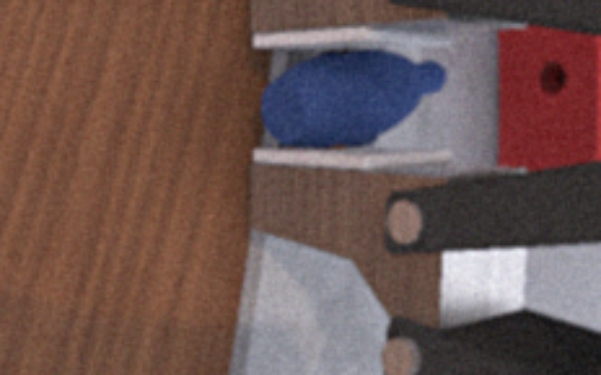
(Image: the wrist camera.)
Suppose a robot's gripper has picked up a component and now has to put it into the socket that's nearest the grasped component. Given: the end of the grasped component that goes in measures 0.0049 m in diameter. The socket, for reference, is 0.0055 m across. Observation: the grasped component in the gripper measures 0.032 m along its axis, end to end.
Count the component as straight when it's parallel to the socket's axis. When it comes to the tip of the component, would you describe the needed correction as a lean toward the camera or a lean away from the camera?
Away
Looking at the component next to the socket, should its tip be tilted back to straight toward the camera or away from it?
Its tip should be tilted back away from the camera.
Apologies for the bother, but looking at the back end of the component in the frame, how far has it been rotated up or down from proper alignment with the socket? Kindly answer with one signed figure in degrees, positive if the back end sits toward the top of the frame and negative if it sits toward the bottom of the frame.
-10°
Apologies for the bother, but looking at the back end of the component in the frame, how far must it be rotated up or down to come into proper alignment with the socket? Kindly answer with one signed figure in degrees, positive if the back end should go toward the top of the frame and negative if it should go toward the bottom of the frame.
+10°
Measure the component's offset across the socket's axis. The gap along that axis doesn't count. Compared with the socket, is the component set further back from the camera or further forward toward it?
Further back
